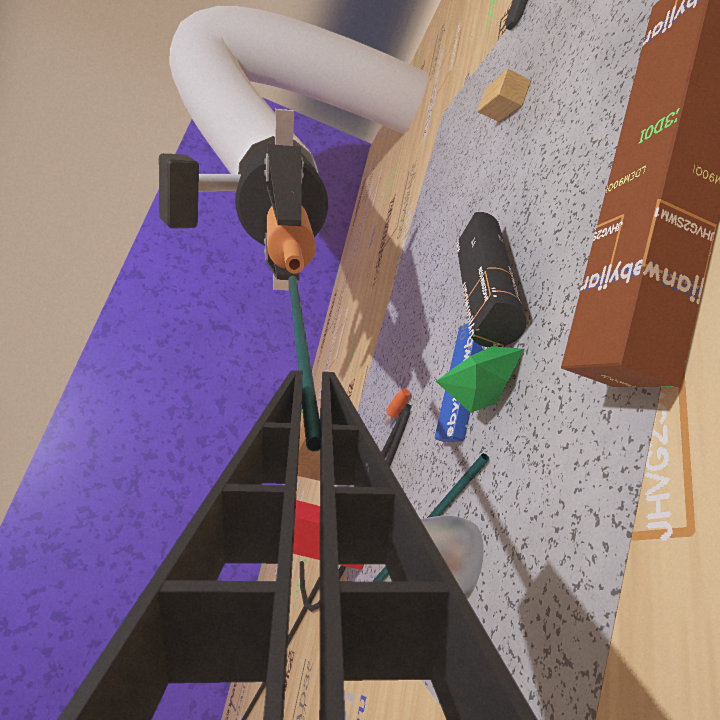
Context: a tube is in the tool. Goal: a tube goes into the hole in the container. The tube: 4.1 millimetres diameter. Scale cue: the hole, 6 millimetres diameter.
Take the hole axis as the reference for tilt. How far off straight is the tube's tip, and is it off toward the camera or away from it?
5°, away from the camera
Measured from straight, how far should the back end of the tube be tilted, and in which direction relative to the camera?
5°, away from the camera
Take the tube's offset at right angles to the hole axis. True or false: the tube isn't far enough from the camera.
False
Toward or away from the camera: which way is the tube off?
Away from the camera
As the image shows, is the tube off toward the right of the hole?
No
